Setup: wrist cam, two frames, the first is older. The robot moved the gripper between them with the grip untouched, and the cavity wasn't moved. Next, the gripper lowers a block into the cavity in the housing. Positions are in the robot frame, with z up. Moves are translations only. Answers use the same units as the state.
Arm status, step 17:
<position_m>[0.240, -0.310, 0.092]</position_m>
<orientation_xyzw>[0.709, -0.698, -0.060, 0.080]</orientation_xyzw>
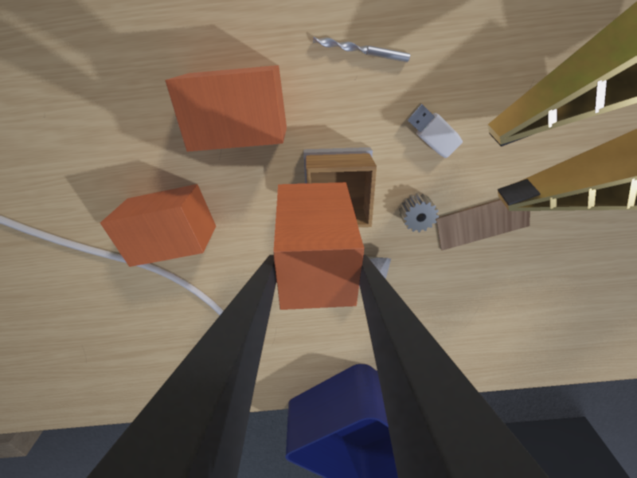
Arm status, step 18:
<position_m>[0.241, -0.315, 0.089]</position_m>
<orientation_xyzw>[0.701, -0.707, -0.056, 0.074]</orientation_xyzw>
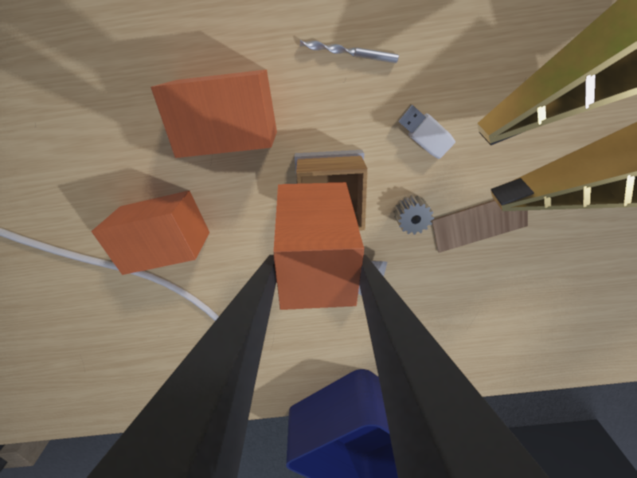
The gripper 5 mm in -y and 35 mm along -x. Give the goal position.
[0.206, -0.320, 0.089]
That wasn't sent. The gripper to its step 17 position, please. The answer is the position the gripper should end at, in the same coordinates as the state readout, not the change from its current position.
[0.240, -0.310, 0.092]
